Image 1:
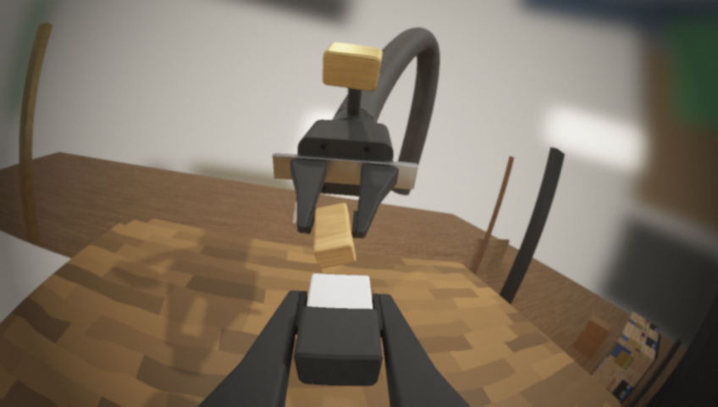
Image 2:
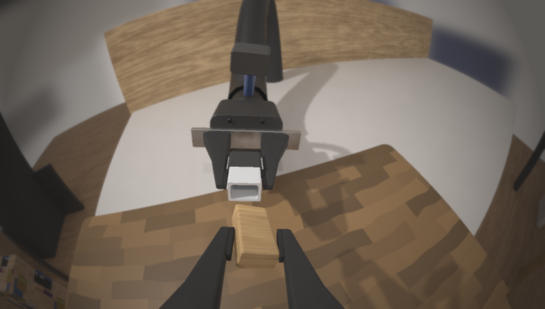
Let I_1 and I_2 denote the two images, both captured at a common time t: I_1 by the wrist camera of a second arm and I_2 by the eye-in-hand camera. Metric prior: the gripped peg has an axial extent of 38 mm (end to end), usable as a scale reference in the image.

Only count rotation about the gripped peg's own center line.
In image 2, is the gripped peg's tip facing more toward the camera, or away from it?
away
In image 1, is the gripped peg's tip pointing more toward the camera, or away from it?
toward
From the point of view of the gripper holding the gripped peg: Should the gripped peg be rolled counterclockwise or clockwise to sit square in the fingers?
counterclockwise
